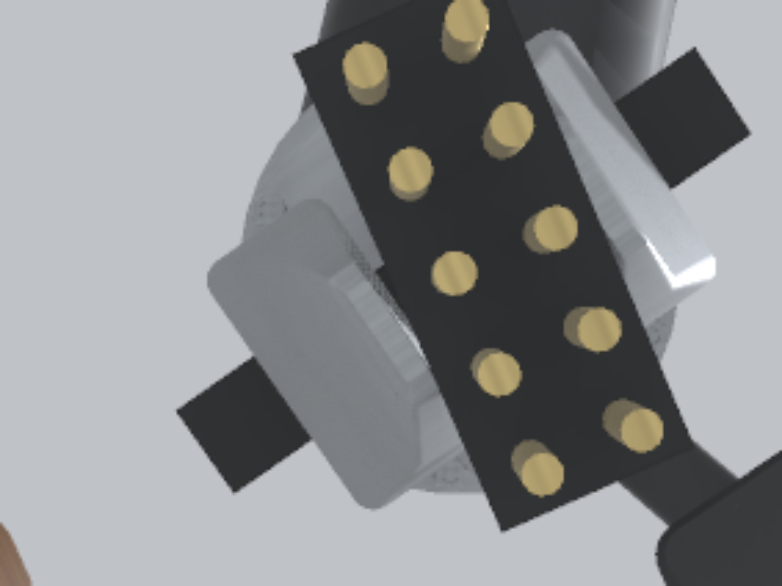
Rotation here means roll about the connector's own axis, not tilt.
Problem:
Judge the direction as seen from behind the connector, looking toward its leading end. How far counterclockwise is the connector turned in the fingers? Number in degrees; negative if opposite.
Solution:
11
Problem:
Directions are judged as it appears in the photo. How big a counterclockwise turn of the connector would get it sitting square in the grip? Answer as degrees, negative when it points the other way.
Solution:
11
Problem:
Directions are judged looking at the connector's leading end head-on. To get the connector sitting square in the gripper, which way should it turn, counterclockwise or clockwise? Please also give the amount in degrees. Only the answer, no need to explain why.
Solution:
counterclockwise, 11°
